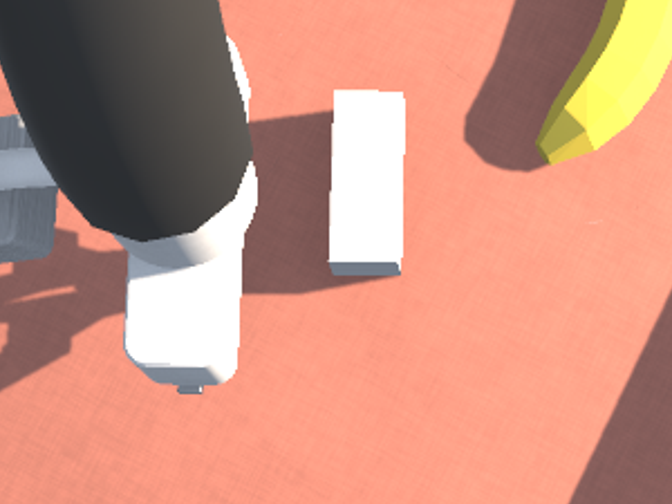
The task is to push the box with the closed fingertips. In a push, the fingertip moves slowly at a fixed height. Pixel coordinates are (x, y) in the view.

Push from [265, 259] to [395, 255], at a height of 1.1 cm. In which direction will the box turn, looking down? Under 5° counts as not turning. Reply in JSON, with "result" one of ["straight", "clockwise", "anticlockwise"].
{"result": "anticlockwise"}
